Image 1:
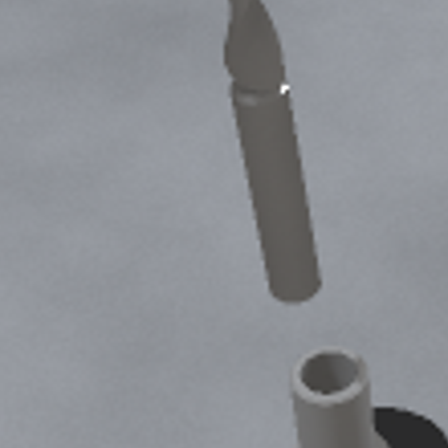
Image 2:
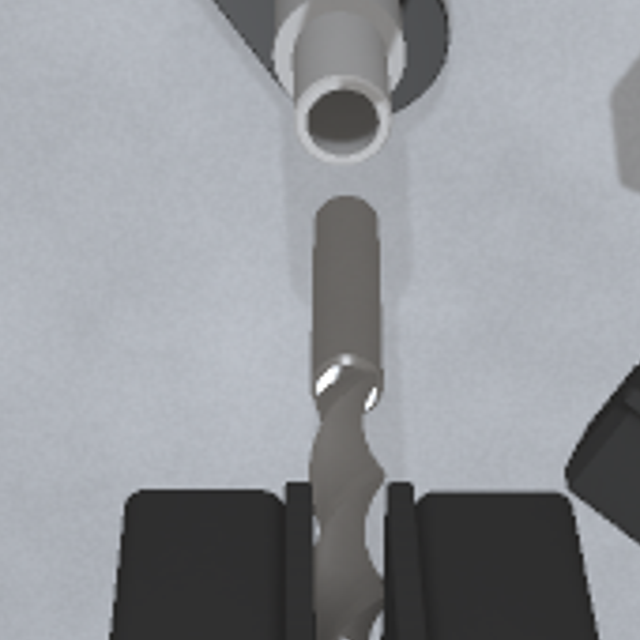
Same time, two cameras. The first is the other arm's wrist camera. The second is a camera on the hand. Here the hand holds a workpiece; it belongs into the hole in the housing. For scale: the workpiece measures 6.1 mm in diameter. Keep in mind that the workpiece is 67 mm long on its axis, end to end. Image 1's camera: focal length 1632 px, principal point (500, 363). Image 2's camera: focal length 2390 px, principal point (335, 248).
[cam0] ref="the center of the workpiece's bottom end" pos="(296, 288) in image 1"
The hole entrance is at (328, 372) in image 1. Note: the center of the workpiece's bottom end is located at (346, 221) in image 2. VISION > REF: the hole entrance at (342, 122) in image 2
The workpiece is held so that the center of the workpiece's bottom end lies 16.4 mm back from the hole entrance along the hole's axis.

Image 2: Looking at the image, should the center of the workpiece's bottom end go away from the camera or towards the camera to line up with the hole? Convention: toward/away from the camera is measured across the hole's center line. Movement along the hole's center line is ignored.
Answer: towards

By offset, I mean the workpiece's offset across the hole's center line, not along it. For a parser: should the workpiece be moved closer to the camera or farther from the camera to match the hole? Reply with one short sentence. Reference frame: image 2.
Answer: It should be moved closer to the camera.

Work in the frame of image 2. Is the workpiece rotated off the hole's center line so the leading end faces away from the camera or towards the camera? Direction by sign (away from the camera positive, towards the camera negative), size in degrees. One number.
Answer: -2
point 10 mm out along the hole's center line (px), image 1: (322, 316)
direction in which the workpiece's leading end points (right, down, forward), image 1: [0.04, 0.68, 0.73]
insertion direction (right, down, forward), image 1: [0.00, 0.68, 0.73]
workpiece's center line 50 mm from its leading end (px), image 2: (347, 529)
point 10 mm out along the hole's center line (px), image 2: (345, 164)
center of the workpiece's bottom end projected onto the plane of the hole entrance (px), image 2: (342, 149)
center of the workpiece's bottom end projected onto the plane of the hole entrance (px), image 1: (308, 382)
